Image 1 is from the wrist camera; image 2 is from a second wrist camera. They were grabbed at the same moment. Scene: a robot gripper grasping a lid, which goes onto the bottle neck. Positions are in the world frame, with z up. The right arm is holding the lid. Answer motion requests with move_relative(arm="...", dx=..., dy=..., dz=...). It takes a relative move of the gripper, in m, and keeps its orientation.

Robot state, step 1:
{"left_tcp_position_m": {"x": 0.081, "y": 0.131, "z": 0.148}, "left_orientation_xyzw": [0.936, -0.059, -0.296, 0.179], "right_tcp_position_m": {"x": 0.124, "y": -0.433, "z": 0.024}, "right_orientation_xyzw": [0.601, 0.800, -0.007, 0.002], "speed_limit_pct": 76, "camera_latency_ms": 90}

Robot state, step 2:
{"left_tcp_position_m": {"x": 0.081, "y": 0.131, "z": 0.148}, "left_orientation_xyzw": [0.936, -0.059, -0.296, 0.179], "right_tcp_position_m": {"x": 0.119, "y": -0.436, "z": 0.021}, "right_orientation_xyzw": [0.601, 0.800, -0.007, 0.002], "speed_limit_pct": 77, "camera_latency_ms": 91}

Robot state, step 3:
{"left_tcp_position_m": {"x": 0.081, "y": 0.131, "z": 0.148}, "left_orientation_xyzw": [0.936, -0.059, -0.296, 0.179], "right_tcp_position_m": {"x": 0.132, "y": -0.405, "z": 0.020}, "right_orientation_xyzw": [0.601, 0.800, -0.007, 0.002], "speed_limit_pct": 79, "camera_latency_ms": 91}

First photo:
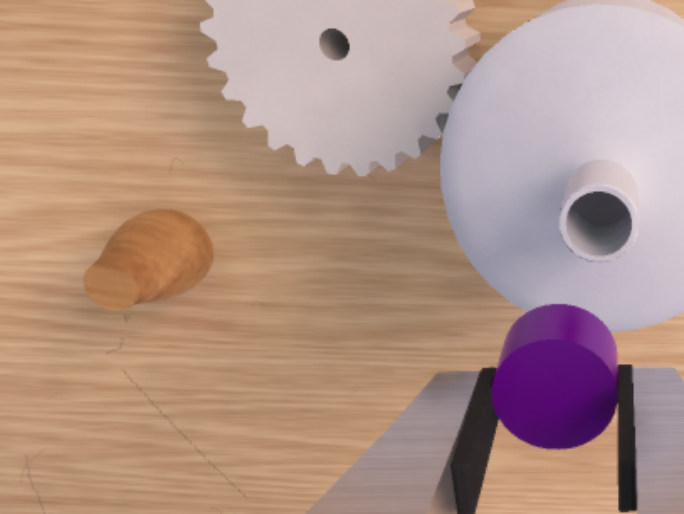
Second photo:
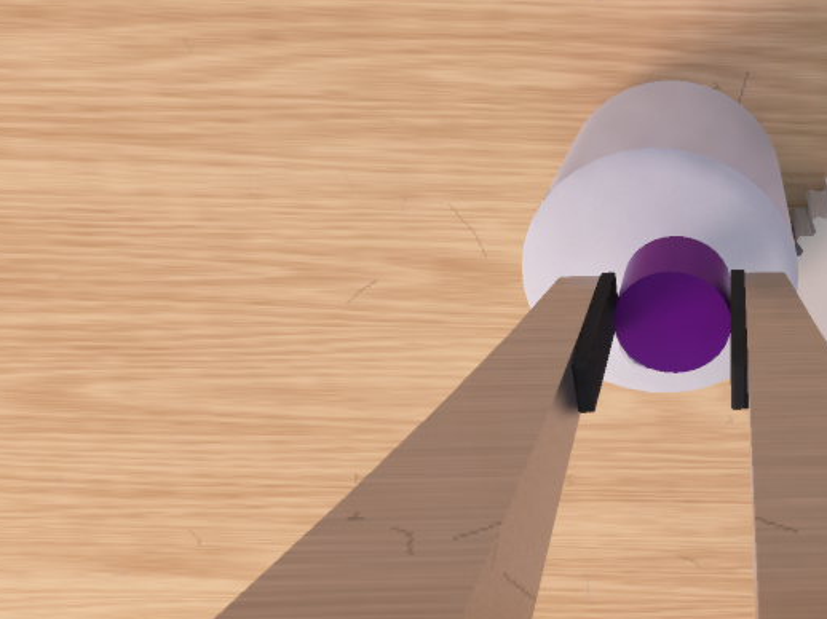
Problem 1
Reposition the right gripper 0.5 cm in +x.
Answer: move_relative(arm="right", dx=0.005, dy=0.000, dz=0.000)
